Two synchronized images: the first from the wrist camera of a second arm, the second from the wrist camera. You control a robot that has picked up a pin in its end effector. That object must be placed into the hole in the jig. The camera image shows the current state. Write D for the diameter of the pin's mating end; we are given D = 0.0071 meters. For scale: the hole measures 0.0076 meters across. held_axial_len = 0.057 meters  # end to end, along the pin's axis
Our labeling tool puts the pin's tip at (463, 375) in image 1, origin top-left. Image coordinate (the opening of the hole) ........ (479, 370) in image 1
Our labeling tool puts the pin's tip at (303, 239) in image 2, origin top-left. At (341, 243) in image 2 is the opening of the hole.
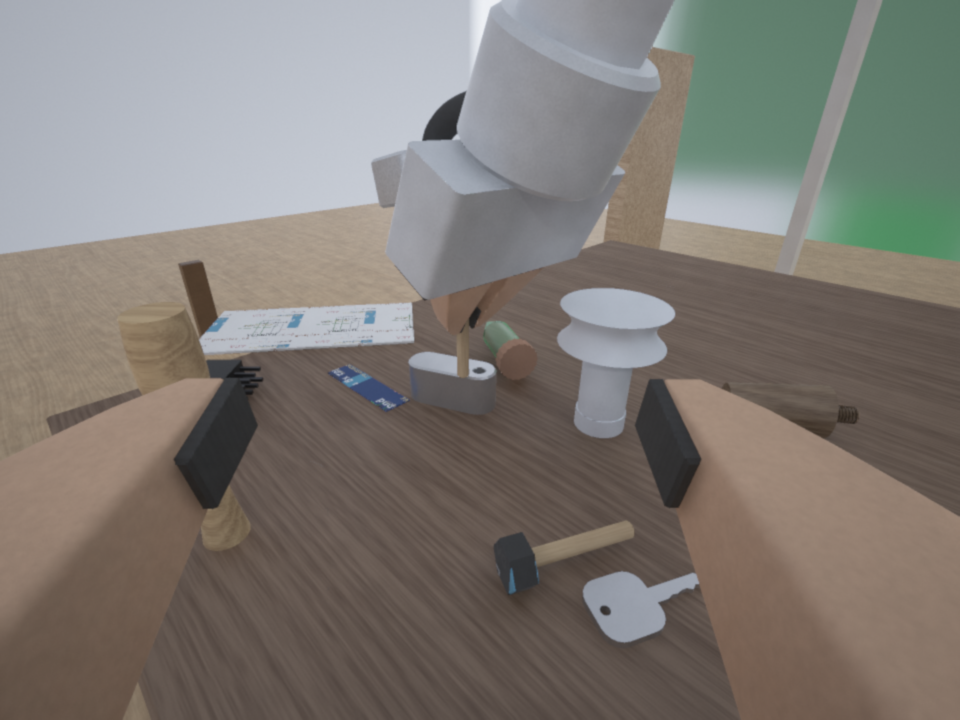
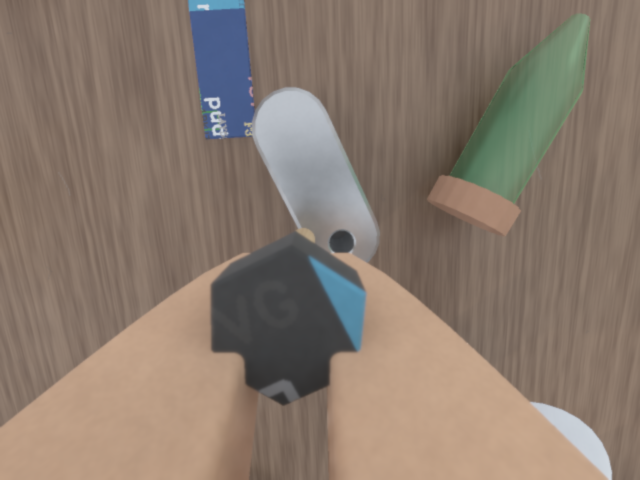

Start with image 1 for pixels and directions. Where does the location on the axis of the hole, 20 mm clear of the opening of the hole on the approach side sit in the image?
(479, 340)
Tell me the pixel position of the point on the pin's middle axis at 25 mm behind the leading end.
(462, 336)
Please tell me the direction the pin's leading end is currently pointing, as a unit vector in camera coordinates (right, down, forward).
[-0.01, 0.89, 0.46]
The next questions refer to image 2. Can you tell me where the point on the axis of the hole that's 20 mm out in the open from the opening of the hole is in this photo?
(348, 260)
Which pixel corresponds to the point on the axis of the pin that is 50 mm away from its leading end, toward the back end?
(290, 309)
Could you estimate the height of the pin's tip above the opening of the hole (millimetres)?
0.3 mm
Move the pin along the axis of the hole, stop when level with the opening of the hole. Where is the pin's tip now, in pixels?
(303, 239)
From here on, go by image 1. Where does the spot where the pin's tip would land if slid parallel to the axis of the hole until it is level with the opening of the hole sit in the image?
(463, 376)
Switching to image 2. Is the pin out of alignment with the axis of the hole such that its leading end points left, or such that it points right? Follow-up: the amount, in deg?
0.0°
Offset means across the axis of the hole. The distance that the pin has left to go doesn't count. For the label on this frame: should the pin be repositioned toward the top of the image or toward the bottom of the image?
Bottom
